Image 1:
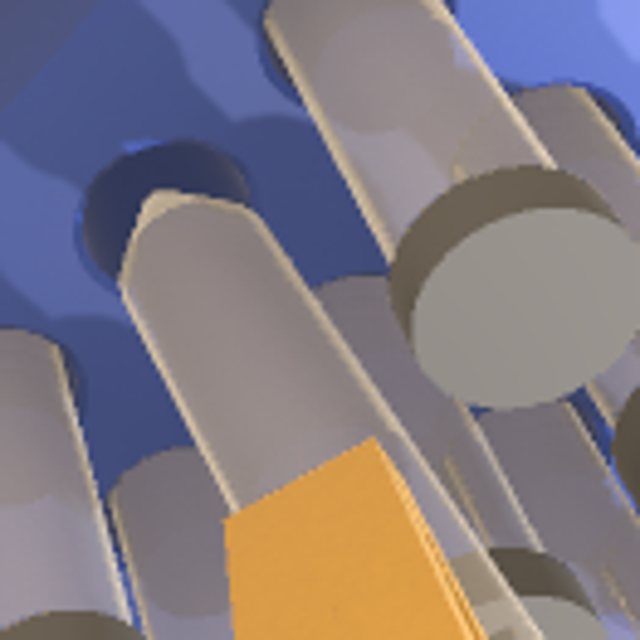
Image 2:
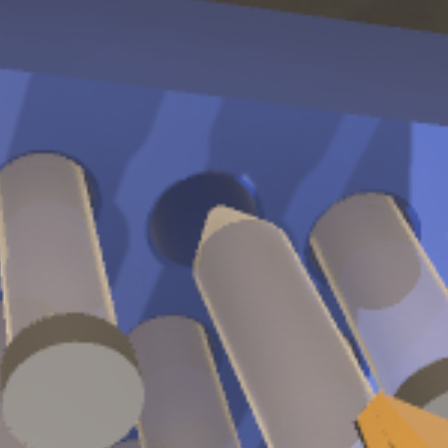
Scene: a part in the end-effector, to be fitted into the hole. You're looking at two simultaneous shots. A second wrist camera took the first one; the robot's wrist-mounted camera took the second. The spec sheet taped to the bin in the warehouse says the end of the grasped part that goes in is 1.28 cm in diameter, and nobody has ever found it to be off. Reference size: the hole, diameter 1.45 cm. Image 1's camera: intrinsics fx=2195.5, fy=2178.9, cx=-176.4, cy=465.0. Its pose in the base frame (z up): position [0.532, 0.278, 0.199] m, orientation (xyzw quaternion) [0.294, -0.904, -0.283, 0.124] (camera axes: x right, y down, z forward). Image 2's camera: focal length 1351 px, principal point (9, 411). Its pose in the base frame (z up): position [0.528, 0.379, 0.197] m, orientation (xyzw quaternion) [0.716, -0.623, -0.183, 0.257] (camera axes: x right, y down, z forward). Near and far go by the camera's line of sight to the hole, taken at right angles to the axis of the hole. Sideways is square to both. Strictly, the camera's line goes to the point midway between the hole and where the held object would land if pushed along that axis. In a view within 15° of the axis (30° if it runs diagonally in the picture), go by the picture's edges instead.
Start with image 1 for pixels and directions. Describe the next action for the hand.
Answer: Swing the part's back end 5° left, pivoting on its tip. Move the part 2.5 mm to the far side. Then push it straight in.
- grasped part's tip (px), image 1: (161, 207)
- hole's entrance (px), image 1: (168, 223)
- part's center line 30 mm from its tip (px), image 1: (268, 389)
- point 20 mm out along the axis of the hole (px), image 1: (215, 349)
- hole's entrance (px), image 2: (204, 224)
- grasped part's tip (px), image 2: (219, 216)
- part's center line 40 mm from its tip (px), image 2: (311, 400)
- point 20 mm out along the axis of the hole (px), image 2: (233, 303)
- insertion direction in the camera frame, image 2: [-0.06, -0.60, 0.80]
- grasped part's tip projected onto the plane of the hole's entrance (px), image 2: (217, 211)
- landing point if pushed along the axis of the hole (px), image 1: (158, 199)

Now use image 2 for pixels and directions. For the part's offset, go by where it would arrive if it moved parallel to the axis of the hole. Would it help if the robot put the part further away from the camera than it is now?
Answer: Yes

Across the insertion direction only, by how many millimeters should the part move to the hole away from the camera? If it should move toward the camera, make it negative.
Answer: +1.3 mm
